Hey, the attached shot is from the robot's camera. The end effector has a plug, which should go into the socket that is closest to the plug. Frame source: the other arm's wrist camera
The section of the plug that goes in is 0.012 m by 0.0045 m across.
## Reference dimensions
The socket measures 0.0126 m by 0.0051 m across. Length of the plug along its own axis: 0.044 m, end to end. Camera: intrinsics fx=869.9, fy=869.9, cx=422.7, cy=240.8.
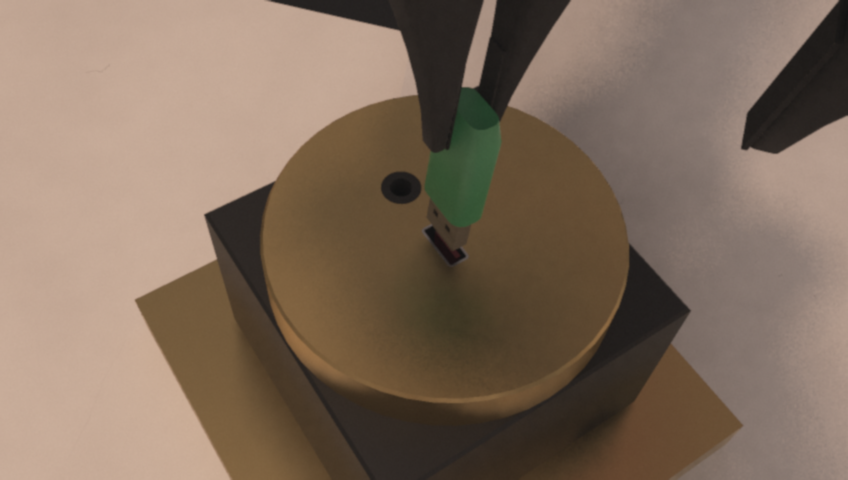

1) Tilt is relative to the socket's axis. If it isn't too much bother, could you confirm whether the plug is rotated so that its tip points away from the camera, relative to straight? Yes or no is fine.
No

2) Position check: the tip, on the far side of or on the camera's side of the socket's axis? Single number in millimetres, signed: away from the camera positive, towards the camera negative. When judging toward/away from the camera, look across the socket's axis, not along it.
0

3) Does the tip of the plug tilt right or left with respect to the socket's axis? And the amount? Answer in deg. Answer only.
3 degrees left

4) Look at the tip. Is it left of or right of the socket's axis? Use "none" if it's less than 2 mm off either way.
none

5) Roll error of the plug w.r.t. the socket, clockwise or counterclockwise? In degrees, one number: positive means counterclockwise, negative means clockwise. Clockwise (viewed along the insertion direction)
-1
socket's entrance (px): (445, 243)
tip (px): (446, 230)
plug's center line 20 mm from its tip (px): (457, 180)
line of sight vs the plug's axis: 37 degrees
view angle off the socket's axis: 33 degrees
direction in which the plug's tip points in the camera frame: [-0.11, 0.58, 0.81]
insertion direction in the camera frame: [-0.04, 0.55, 0.84]
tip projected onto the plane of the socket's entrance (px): (444, 243)
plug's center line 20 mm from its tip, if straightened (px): (451, 182)
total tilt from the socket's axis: 4 degrees
